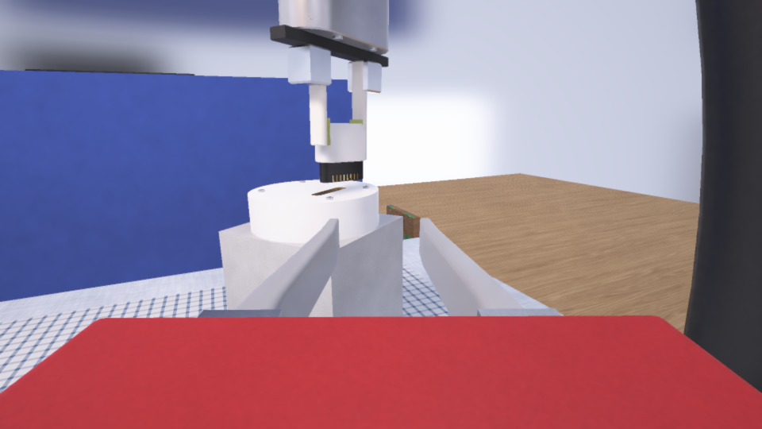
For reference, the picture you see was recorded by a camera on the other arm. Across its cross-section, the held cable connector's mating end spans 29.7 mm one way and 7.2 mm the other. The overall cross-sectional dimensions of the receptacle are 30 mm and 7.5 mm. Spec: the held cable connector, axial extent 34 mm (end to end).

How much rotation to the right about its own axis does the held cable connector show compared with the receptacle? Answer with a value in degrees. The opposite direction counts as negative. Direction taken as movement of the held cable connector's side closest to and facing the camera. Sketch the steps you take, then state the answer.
Across its bottom, its midline runs from (321, 182) to (361, 178)
Matched to the receptacle, that would run from (327, 183) to (355, 178)
So it's rolled about 20° to the left
=> -20
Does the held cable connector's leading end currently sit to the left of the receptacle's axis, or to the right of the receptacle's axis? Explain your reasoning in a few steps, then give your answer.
Bottom at (342, 180), receptacle at (329, 191)
Gap along the axis ≈ 7.1 mm
Pushed straight in, it lands at (342, 192)
Its miss has a component of 13.4 px to the right
Scale that way ≈ 1.65 px/mm
Offset = 13.4 / 1.65 = 8.1 mm
=> Right
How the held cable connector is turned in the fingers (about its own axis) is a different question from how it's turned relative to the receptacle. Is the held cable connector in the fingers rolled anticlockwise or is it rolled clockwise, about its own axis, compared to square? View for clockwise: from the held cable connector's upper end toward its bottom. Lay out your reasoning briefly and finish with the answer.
Across its bottom, its midline runs from (321, 182) to (361, 178)
Square in the fingers, that would run from (326, 183) to (356, 178)
So it's rolled about 19° clockwise
=> Clockwise
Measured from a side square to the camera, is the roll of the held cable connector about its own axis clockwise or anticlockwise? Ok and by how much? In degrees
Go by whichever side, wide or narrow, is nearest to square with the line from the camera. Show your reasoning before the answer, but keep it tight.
Across its bottom, its midline runs from (321, 182) to (361, 178)
Square to the camera, that would run from (317, 180) to (366, 180)
So it's rolled about 35° anticlockwise
=> Anticlockwise, 35°
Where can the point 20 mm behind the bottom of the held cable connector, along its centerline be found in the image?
(341, 146)
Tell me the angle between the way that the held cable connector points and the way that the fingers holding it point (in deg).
0°
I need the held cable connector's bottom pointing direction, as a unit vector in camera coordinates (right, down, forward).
[-0.01, 0.98, 0.22]
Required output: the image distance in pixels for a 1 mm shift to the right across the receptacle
1.6
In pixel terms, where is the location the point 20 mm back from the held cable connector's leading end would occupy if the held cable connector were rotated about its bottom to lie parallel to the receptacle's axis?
(341, 146)
